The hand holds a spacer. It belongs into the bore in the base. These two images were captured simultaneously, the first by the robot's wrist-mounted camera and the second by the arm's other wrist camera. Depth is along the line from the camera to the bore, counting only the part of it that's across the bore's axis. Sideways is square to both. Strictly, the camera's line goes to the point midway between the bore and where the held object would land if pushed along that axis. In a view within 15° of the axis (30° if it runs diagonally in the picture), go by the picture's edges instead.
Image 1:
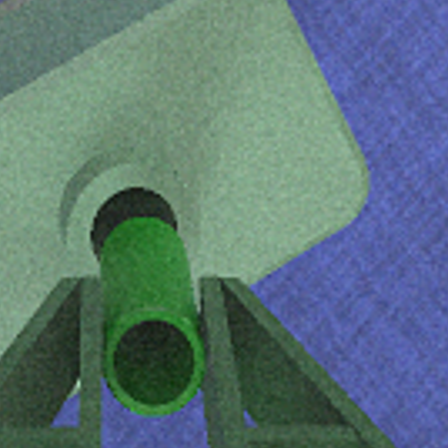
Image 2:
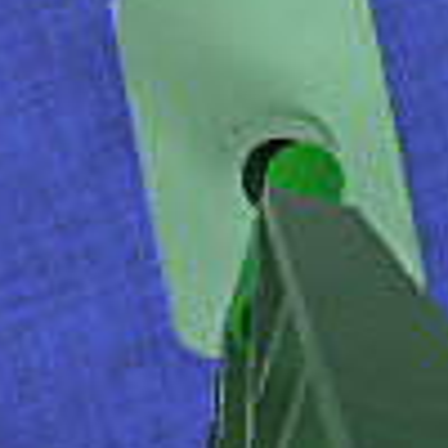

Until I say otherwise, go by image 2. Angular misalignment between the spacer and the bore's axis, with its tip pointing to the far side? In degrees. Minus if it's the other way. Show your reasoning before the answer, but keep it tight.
If it were straight, the spacer would be seen about 17° from end-on
It's seen about 27° from end-on
Its tail end leans 27 - 17 = 10° to the far side, so its tip points to the near side
Answer: -10
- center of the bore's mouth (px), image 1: (134, 233)
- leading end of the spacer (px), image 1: (143, 262)
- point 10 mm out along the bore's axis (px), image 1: (158, 272)
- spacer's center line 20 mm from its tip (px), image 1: (151, 342)
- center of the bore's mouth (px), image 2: (281, 178)
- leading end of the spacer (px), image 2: (305, 180)
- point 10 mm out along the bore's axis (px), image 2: (279, 211)
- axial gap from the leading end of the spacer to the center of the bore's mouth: 0.9 mm
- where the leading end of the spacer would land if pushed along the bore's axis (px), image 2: (304, 177)
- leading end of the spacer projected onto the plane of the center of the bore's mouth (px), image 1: (141, 258)
